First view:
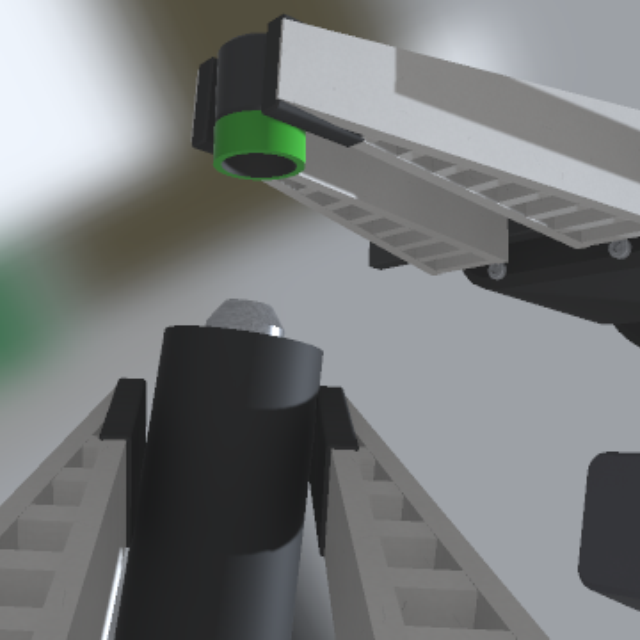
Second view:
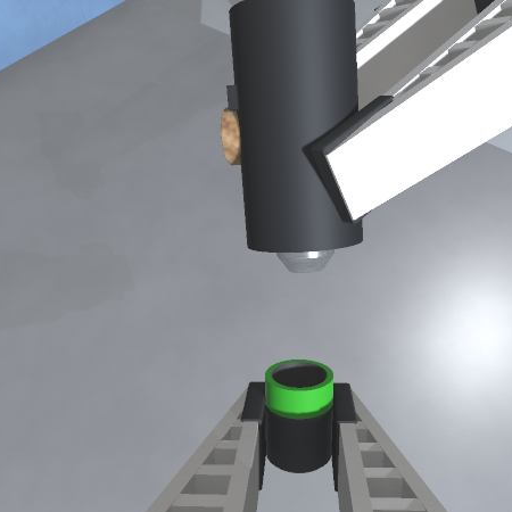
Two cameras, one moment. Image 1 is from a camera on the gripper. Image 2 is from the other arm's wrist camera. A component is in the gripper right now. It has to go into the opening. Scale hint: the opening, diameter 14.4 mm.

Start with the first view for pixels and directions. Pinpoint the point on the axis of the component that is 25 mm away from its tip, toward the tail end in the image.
(228, 447)

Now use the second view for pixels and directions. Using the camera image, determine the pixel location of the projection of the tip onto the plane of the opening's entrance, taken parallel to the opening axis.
(305, 369)

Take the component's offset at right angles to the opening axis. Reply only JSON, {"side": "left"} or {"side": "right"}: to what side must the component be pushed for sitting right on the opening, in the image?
{"side": "left"}

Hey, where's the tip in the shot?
(306, 269)

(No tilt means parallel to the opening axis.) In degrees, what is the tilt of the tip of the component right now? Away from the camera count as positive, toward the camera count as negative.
-4.7°

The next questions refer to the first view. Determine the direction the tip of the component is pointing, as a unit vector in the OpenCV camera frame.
[0.15, -0.95, 0.26]

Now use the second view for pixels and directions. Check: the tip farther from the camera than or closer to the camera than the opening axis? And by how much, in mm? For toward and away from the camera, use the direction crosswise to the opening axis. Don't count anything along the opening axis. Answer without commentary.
3 mm farther

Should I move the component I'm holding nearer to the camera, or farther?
I should move it nearer.

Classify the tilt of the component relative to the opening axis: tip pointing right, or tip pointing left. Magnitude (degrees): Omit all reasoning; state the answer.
3.6° right

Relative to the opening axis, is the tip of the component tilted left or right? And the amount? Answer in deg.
3.6° right

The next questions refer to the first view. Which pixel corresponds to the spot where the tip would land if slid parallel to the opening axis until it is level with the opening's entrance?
(253, 160)

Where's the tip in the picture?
(248, 304)

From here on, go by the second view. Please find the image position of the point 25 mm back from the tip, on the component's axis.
(300, 166)

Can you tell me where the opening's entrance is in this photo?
(299, 374)

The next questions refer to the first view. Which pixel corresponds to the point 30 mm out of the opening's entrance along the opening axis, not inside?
(254, 322)

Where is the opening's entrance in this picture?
(258, 165)

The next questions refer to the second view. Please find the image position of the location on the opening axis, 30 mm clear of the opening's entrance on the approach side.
(299, 261)

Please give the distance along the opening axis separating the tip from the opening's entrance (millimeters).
27

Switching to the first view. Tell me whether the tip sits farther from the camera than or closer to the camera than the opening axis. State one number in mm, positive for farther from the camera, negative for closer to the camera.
-3

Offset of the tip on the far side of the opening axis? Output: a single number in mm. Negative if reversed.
-3

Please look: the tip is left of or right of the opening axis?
left
